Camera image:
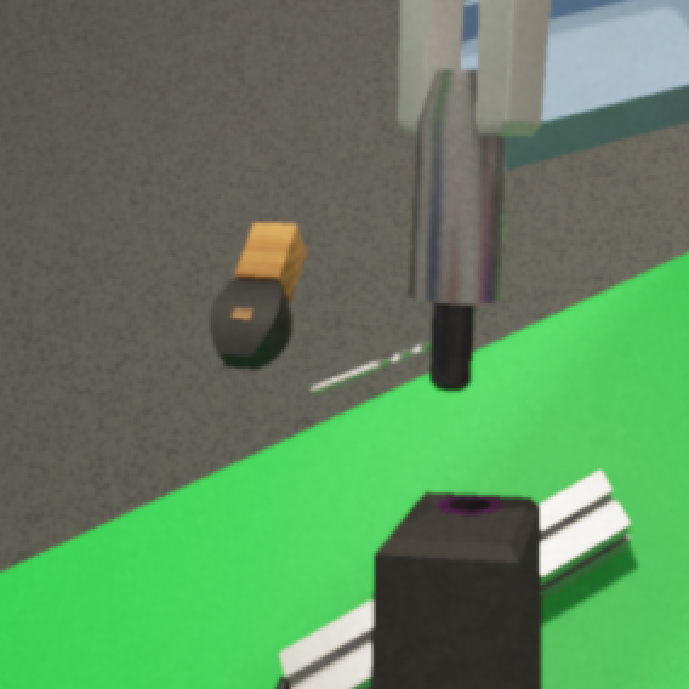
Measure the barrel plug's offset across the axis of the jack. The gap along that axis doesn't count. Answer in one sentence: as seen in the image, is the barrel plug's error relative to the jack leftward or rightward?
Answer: Its error is leftward.
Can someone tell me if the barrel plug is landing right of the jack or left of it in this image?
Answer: It's landing left of it.
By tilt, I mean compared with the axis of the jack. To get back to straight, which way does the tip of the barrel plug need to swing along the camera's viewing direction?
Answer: Toward the camera
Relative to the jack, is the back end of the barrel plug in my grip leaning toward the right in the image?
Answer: Yes
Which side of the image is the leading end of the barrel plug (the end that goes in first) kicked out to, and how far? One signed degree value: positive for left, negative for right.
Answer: 2°
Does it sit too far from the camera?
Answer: No.
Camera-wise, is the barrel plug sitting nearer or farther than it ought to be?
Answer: nearer
